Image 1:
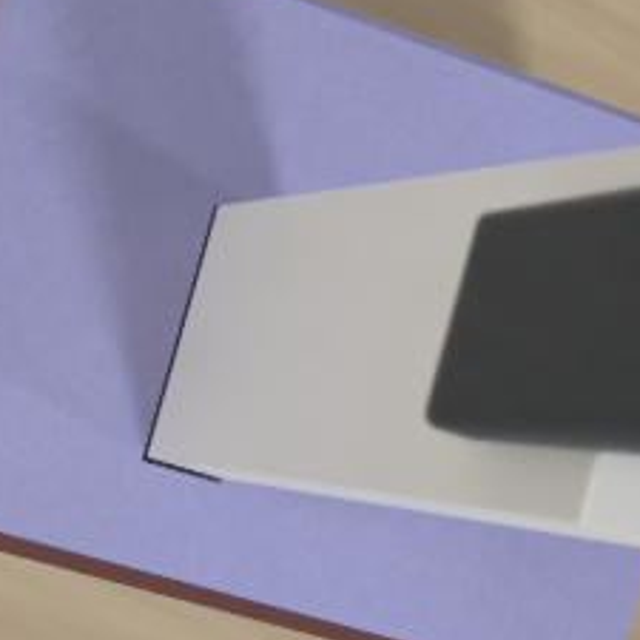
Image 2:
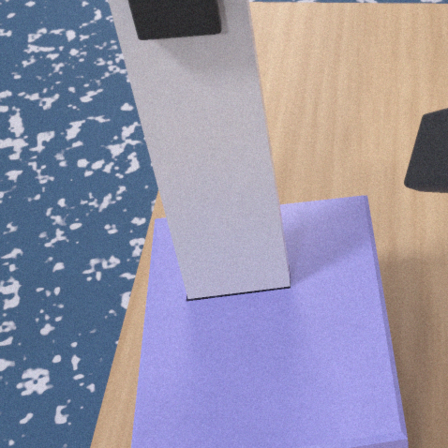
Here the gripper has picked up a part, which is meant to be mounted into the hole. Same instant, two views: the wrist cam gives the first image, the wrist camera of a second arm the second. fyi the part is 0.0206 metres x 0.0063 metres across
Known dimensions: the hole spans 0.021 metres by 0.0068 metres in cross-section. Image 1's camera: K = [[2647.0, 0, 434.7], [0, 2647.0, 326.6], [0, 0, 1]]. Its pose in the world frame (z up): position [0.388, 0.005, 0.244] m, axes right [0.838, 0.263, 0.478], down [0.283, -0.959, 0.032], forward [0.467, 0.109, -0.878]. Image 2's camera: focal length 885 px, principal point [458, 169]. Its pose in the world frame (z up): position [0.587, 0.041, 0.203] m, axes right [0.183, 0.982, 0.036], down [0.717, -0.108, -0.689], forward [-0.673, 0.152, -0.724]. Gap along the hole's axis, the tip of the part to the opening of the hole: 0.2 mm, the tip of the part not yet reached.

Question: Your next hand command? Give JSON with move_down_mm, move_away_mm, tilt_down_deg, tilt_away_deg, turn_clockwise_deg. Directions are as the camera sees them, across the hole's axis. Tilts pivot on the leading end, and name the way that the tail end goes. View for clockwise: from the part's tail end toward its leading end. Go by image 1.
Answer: {"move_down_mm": 0.2, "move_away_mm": -0.1, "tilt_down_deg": 0, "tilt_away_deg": 0, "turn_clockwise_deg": 0}
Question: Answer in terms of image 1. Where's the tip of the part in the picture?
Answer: [219, 342]
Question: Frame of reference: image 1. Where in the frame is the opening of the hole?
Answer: [217, 344]
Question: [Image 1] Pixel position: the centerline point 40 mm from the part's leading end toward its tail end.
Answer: [408, 344]
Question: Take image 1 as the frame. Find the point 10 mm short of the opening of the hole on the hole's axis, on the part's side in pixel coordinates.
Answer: [258, 345]
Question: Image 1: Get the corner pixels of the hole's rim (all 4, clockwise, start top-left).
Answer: [214, 204], [292, 230], [220, 483], [141, 461]
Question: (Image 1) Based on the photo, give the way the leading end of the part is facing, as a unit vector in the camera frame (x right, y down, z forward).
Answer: [-0.38, 0.00, 0.92]
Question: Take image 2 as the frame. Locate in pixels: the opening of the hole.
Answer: [238, 282]
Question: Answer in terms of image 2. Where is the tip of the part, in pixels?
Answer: [239, 282]
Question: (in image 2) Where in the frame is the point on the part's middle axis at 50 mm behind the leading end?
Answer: [198, 83]
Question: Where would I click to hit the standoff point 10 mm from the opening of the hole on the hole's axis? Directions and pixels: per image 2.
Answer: [231, 248]
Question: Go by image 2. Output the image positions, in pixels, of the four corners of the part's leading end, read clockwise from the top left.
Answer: [189, 277], [289, 265], [290, 286], [188, 299]
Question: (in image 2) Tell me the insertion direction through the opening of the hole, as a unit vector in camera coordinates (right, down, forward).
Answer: [-0.02, 0.76, 0.64]
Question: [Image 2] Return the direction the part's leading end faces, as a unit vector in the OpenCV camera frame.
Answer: [-0.02, 0.76, 0.65]
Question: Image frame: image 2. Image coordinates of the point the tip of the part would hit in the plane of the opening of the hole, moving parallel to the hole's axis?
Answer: [239, 282]
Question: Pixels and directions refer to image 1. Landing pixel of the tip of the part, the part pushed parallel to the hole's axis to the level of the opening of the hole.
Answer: [218, 342]
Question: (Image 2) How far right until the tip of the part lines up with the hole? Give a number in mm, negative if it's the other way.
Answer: 0
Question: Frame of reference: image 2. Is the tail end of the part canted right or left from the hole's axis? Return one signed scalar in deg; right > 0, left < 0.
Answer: 0
